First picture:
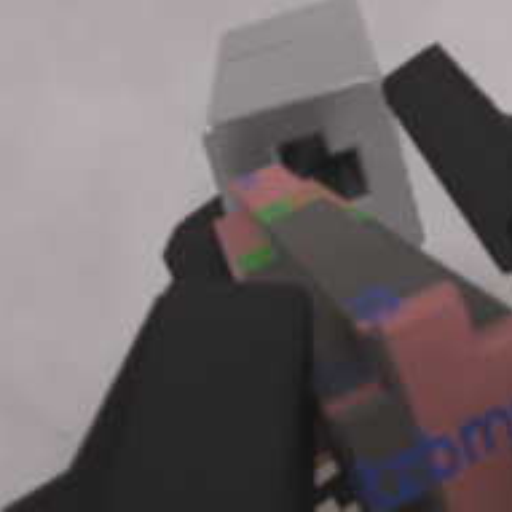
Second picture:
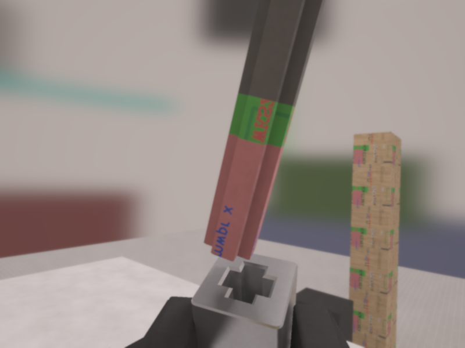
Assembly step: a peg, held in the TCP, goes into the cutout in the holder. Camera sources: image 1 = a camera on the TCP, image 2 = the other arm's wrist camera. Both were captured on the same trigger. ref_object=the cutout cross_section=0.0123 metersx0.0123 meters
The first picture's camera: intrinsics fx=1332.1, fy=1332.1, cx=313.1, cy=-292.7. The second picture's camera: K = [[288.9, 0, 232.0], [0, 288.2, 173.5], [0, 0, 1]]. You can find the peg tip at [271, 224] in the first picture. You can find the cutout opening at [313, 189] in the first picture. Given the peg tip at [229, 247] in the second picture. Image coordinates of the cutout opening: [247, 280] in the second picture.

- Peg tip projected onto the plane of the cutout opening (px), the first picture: [271, 195]
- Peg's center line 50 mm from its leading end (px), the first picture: [343, 302]
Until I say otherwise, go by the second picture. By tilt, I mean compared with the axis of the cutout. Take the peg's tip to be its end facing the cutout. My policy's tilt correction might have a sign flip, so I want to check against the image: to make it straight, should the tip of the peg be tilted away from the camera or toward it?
The tip should be tilted away from the camera.
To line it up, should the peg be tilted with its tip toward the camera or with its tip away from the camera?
Tilt it 8° with its tip away from the camera.
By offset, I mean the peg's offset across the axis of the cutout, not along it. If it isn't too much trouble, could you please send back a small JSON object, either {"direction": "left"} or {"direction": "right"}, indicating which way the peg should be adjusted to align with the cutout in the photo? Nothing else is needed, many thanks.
{"direction": "right"}
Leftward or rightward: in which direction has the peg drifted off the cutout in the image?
Leftward
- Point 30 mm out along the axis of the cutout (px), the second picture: [245, 173]
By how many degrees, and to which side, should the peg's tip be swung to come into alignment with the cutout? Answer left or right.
15 degrees, right
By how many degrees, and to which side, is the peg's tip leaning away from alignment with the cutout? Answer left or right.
15 degrees, left
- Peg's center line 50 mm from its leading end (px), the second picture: [282, 39]
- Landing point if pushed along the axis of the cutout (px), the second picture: [230, 274]
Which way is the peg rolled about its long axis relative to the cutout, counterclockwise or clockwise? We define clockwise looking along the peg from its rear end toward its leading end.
Counterclockwise
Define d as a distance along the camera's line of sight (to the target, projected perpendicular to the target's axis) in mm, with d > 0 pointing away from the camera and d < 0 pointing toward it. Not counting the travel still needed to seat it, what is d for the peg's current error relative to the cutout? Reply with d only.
2.6
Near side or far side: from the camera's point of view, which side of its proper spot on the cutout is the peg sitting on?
Far side
